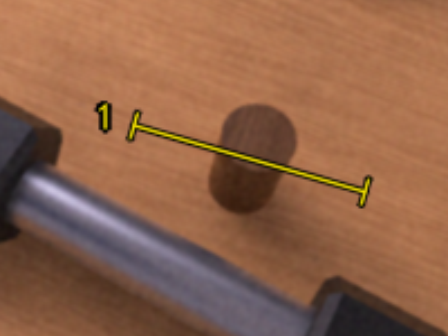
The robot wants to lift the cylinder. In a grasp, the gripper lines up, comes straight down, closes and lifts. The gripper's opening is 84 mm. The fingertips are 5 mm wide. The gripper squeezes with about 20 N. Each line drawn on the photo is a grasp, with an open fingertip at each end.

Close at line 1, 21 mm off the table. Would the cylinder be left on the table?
No.
